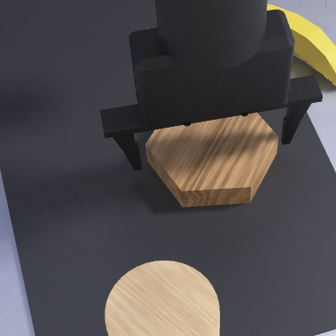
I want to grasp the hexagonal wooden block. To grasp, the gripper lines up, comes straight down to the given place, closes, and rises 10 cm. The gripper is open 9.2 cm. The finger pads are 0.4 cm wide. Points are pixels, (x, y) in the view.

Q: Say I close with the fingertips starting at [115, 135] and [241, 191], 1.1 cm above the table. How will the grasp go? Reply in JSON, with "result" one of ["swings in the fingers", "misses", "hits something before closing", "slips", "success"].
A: {"result": "hits something before closing"}
